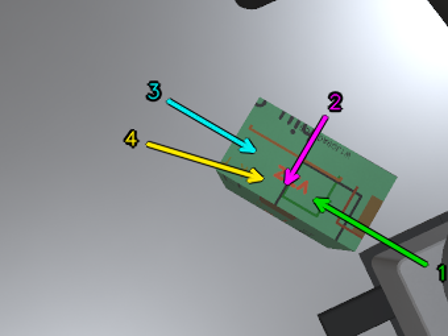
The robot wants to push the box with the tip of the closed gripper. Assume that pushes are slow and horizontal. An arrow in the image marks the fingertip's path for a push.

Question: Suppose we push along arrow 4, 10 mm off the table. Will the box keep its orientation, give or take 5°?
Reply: Yes.
